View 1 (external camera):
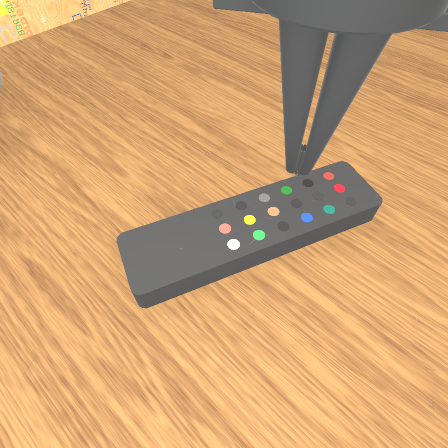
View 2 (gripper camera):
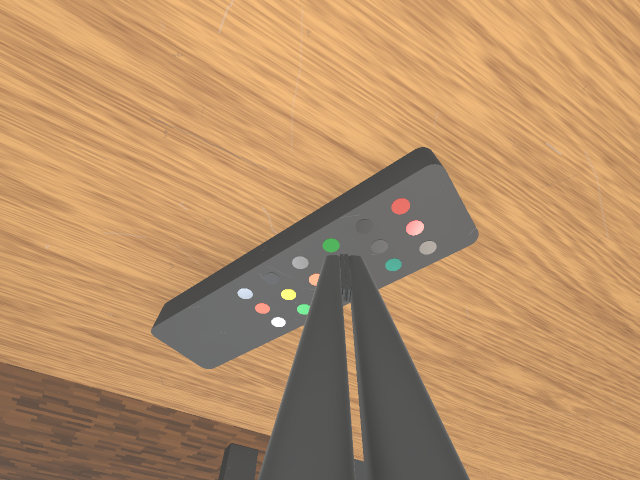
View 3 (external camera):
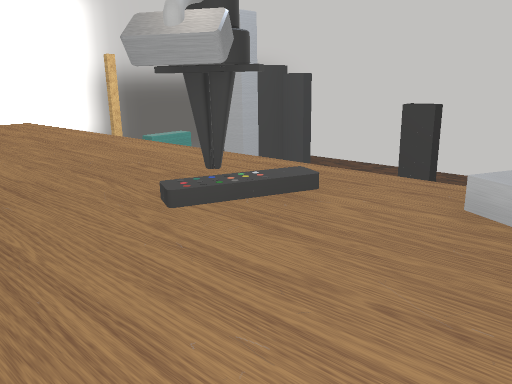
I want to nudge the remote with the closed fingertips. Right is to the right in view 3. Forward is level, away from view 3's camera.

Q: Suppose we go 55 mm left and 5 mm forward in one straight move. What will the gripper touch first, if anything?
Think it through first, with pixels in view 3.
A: Path of the gripper's tip: [213, 168] to [156, 168]
Height above the table: 31 mm to 31 mm
Nothing is in the way.
Answer: Nothing
